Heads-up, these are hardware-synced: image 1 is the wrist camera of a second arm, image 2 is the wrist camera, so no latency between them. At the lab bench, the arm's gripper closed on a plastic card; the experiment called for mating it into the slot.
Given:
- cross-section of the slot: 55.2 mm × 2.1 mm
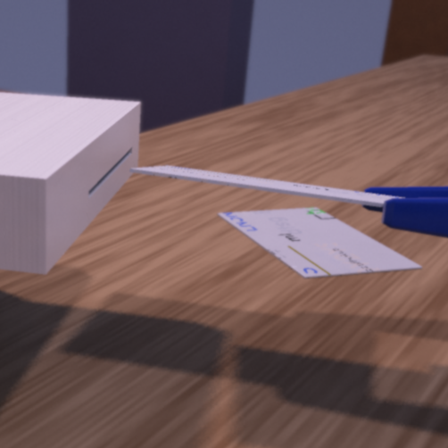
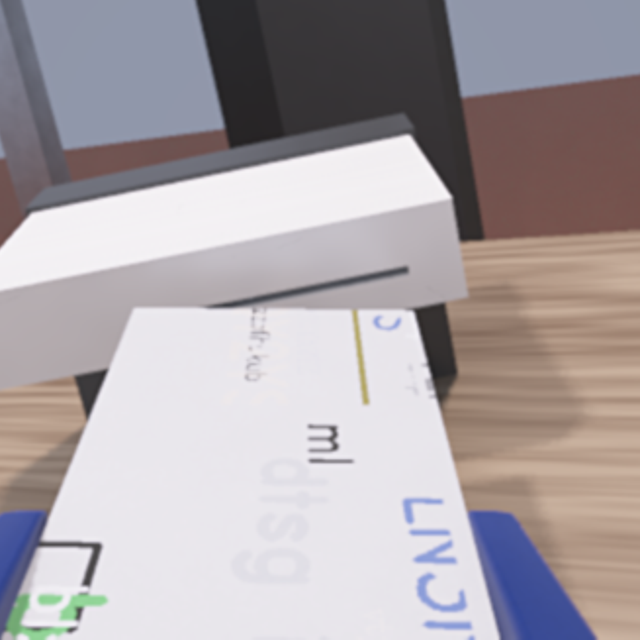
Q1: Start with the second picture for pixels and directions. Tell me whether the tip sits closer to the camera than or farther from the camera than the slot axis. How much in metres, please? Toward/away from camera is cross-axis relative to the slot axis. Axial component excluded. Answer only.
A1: Closer, 0.0014 m

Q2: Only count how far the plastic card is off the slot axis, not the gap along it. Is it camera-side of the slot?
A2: Yes.

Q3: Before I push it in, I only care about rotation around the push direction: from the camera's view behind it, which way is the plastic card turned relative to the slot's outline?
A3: Clockwise

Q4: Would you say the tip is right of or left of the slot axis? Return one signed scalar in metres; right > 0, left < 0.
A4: -0.0009

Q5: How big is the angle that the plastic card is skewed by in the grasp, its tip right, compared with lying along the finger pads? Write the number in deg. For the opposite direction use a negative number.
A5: 1

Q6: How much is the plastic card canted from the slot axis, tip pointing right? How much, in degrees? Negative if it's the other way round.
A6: 2

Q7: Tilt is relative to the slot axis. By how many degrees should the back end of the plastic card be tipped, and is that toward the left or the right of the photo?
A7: 2°, toward the right.

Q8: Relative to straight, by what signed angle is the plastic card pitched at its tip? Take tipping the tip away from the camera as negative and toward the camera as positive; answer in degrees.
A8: +3°

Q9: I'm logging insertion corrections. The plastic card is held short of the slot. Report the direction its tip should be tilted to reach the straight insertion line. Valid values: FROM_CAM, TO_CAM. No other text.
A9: FROM_CAM
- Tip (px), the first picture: (149, 168)
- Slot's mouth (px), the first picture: (112, 170)
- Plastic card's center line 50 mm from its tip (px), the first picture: (329, 193)
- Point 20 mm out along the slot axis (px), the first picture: (181, 176)
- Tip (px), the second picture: (273, 311)
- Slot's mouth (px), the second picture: (277, 296)
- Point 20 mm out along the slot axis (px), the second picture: (277, 337)
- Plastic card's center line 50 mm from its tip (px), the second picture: (262, 465)
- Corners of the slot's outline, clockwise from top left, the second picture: (147, 317), (406, 265), (408, 275), (150, 326)
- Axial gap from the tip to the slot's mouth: 0.0110 m
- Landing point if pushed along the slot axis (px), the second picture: (273, 290)
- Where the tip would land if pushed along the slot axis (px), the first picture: (112, 165)
